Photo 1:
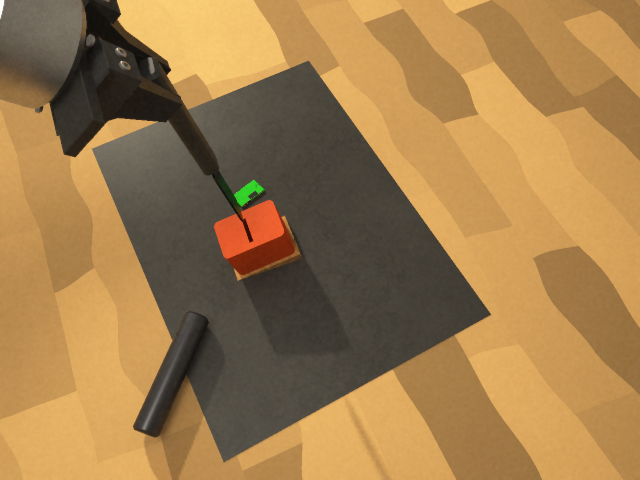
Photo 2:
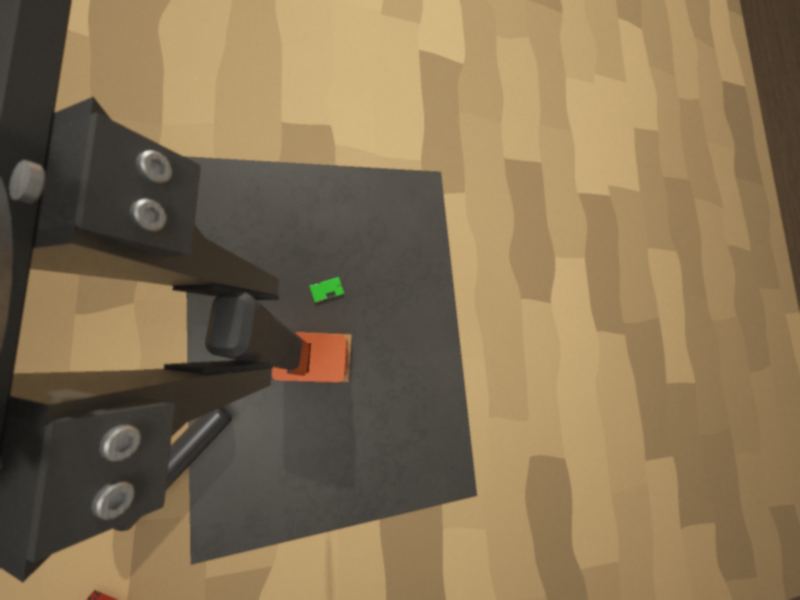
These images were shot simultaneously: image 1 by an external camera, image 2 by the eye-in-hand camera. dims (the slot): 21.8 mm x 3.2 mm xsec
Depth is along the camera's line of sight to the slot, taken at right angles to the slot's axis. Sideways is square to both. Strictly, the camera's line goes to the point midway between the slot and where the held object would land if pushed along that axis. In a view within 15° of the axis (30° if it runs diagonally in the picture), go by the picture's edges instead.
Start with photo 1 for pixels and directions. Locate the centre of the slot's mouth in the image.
(247, 230)
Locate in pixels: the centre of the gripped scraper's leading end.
(241, 214)
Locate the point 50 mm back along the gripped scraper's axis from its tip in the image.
(216, 175)
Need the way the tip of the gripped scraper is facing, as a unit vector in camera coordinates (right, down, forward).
[0.20, 0.47, 0.86]
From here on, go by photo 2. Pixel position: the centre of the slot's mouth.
(307, 358)
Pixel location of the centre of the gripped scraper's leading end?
(307, 360)
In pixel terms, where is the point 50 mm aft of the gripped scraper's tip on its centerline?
(294, 354)
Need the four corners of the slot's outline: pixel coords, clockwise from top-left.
(306, 343), (311, 343), (309, 373), (304, 373)
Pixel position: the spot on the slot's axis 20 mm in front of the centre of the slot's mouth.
(303, 358)
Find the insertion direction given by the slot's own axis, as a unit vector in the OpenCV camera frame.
[-0.11, 0.16, 0.98]
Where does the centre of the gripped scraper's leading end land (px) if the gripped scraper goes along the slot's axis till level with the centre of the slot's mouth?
(312, 360)
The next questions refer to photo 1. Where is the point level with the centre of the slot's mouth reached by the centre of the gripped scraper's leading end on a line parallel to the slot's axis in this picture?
(252, 229)
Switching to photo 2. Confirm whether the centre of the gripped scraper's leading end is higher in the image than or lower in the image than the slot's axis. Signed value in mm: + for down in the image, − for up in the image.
+1.3
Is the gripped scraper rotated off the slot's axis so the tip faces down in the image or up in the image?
down
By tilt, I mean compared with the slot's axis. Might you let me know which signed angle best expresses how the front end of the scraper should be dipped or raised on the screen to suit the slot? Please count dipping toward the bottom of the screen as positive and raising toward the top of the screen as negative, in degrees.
-4°
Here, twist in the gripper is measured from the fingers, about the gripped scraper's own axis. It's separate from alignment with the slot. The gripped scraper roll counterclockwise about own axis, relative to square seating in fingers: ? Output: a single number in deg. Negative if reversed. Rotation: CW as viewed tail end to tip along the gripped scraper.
-2
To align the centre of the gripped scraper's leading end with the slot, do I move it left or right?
left
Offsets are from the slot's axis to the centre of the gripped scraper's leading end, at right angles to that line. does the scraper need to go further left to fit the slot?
yes
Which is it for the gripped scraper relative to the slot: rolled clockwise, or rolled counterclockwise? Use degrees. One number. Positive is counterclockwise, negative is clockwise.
-2
